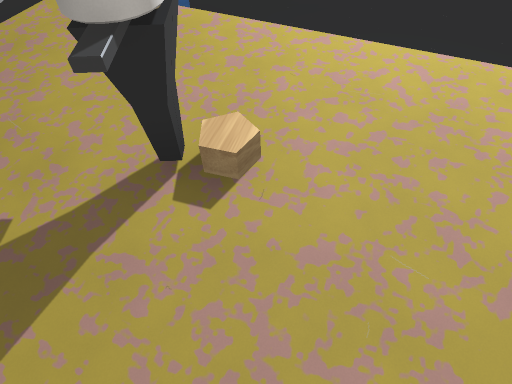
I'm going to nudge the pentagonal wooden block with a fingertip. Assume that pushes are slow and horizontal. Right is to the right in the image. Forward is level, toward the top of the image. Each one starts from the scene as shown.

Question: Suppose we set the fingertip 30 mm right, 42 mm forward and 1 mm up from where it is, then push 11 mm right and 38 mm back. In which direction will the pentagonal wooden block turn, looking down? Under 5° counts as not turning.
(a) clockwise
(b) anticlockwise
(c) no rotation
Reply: a

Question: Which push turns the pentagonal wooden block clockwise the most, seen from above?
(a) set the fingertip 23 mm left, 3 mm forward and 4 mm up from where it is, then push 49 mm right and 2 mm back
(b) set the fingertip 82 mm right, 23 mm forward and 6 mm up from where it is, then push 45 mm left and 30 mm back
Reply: (b)

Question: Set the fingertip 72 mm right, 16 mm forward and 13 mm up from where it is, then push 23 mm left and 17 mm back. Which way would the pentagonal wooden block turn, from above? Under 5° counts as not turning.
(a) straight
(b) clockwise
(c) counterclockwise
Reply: b
